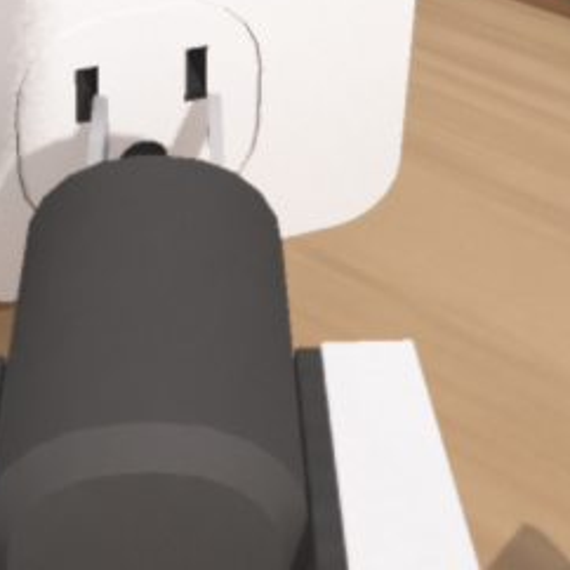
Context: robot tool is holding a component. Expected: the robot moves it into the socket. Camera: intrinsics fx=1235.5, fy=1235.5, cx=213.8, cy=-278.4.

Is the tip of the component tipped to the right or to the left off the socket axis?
right
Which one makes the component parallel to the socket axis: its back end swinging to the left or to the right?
right
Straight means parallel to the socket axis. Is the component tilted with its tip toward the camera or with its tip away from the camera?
It's tilted 6° with its tip away from the camera.
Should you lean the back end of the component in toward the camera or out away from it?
away
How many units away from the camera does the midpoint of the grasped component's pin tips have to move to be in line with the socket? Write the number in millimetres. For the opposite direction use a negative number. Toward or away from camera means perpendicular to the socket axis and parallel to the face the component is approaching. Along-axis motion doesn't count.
-3.1
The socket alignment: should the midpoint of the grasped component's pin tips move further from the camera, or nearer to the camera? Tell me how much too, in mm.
nearer, 3.1 mm
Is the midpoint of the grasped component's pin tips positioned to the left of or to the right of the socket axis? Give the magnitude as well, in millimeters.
right, 0.5 mm
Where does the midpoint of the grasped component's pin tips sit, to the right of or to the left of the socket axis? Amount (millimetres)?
right, 0.5 mm
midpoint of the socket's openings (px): [142, 120]
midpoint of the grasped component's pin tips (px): [159, 151]
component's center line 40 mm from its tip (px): [151, 481]
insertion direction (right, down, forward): [-0.31, -0.37, 0.88]
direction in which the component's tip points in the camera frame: [-0.02, -0.37, 0.93]
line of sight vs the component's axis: 41 degrees
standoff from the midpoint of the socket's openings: 2.4 mm
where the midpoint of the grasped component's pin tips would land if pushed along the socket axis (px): [154, 137]
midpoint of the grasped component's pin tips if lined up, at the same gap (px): [148, 134]
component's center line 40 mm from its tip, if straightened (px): [285, 464]
